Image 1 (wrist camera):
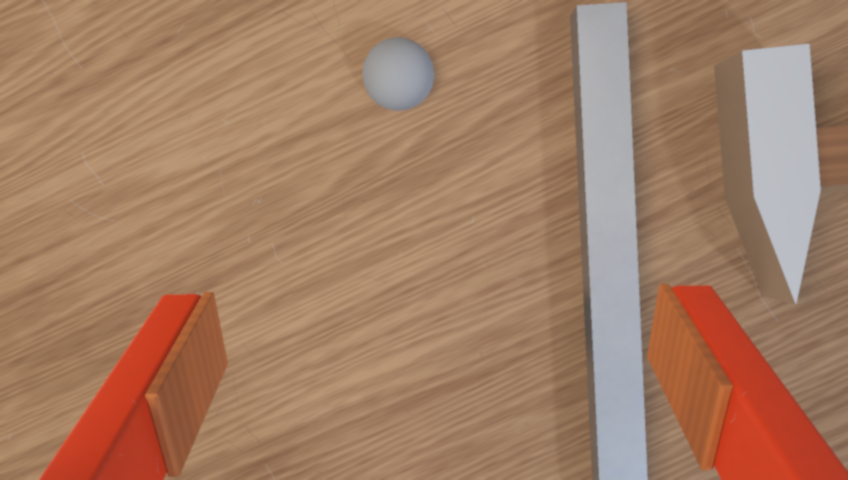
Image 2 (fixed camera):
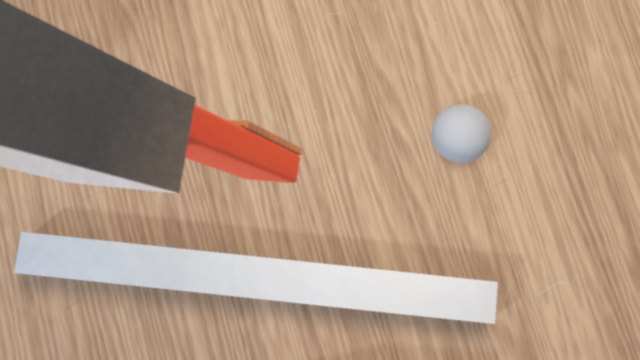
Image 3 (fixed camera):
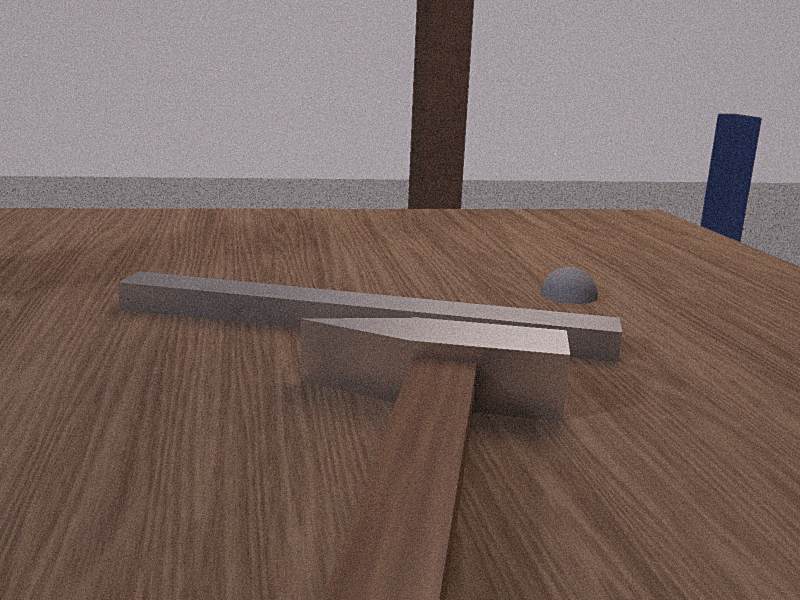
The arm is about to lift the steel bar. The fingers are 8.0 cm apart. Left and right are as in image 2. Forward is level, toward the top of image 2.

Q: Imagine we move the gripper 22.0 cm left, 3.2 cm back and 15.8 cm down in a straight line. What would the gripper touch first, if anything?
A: Nothing
